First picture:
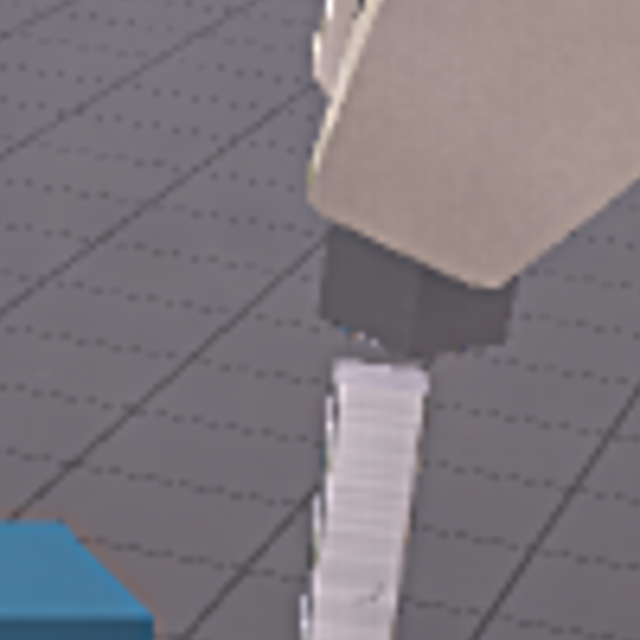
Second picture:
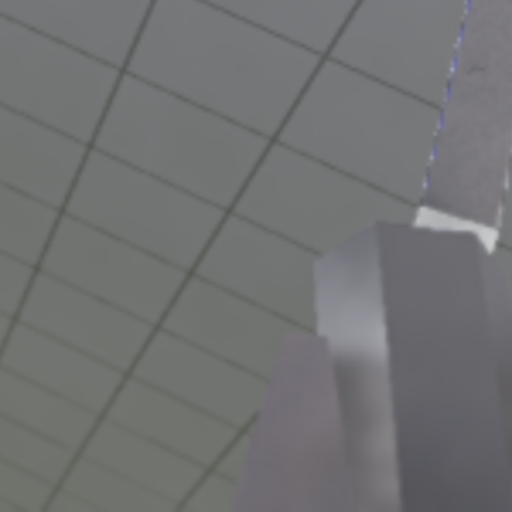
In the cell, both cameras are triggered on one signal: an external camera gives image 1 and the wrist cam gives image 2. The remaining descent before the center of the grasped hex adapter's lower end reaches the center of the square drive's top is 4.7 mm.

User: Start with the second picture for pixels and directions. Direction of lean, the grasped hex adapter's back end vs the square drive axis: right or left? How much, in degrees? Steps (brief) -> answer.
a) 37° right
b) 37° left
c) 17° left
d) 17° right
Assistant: Leading end at (409, 265)
10 mm back along its center line: (422, 392)
If it were straight, that would be at (382, 383)
The difference has a component of 41.7 px right
At about 14.07 px/mm, that's 41.7 / 14.07 = 3.0 mm
Its back end leans asin(3.0 / 10) = 17° that way, so its leading end points left
Final answer: d

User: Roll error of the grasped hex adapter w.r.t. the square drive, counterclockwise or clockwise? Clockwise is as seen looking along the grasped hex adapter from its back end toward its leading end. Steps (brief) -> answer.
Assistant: Across its leading end, its midline runs from (331, 279) to (490, 251)
Matched to the square drive, that would run from (325, 261) to (493, 270)
So it's rolled about 27° counterclockwise
Final answer: counterclockwise

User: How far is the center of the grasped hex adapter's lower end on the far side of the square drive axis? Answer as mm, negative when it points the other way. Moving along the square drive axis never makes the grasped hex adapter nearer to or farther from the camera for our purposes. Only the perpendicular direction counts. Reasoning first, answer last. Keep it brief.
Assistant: The second picture: leading end at (409, 265), square drive at (453, 238)
The first picture: leading end at (414, 305), square drive at (381, 377)
Let g be the gap along the axis, d the offset away from the second picture's camera, and s the offset to the right in the second picture
s ≈ -2.9 mm
In the second picture it looks 3.0 mm out along the axis: 0.86 g + 0.52 d + 0.01 s = 3.0
In the first picture it looks 1.6 mm across the axis (right is positive): -1.0 d + 0.08 s = 1.6
Solving: g = 4.6 mm, d = -1.8 mm
Final answer: -1.8

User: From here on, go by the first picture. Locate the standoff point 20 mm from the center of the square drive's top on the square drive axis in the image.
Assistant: (419, 95)

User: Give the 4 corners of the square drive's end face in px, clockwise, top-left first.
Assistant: (335, 360), (425, 370), (428, 394), (337, 383)

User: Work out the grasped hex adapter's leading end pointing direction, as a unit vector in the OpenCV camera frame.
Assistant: [-0.10, 0.83, 0.55]

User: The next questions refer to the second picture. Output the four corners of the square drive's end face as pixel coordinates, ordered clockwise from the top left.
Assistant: (419, 205), (498, 230), (486, 270), (410, 245)

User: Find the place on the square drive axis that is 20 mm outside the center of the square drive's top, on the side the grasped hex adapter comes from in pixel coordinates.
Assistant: (403, 477)

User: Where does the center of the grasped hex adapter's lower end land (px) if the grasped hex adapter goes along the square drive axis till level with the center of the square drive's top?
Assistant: (420, 215)

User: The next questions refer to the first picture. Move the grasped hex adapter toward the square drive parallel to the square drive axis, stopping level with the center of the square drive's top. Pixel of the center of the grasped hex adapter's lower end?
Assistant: (405, 369)

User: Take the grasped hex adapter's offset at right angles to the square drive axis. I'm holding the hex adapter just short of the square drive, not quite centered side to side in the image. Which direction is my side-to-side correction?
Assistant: Leftward.

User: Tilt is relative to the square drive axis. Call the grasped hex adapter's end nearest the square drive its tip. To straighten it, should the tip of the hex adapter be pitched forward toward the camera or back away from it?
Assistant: The tip should be pitched forward toward the camera.
